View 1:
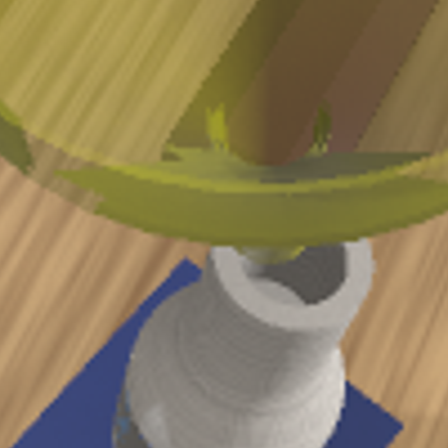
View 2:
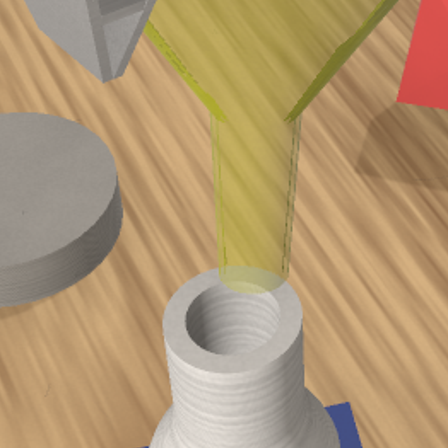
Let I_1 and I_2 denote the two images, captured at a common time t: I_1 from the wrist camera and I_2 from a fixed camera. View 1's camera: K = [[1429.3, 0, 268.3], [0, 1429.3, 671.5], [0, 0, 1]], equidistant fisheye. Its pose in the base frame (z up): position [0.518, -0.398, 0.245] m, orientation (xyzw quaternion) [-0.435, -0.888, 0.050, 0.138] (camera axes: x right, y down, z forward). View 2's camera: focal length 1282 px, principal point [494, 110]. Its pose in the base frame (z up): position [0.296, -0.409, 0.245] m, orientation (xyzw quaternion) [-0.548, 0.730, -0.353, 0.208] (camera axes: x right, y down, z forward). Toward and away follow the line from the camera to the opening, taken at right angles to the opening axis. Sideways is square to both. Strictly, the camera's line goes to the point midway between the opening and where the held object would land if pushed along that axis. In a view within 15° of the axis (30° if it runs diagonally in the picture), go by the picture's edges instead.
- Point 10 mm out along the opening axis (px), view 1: [311, 218]
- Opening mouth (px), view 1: [294, 256]
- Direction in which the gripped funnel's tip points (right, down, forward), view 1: [0.00, 0.10, 1.00]
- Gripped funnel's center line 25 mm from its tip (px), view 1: [269, 136]
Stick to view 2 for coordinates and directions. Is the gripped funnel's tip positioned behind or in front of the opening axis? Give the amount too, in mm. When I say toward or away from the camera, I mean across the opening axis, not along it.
Behind, 3 mm
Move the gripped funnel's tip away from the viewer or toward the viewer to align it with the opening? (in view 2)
Toward
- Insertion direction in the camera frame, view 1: [-0.20, 0.21, 0.96]
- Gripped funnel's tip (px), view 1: [268, 226]
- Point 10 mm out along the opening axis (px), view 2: [229, 274]
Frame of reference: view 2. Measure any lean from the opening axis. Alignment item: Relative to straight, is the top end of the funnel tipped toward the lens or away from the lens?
The top end is tipped 13.0° away from the lens.
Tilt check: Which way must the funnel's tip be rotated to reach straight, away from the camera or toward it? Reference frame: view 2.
The tip must be rotated 13.0° away from the camera.
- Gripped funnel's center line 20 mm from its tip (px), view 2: [255, 161]
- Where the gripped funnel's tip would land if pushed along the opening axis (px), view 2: [255, 300]
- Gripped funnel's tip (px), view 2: [254, 273]
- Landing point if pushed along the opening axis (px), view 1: [258, 250]
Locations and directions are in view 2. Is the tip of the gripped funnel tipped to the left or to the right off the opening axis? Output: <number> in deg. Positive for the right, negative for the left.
-3.7
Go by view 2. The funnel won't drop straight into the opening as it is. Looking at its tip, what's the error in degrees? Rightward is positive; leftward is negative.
-3.7°
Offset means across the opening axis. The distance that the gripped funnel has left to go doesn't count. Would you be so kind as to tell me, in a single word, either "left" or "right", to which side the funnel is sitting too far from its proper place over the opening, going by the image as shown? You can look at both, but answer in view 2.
right
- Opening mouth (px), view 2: [233, 317]
